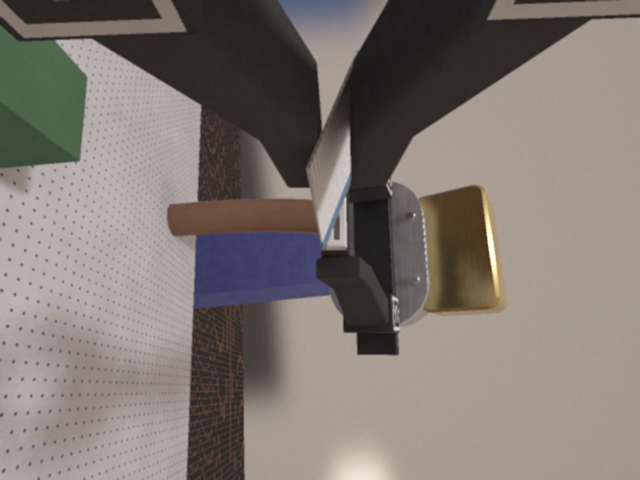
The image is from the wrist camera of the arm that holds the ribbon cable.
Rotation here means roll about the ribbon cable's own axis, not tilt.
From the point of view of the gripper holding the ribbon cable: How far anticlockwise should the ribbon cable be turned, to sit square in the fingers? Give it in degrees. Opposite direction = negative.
+21
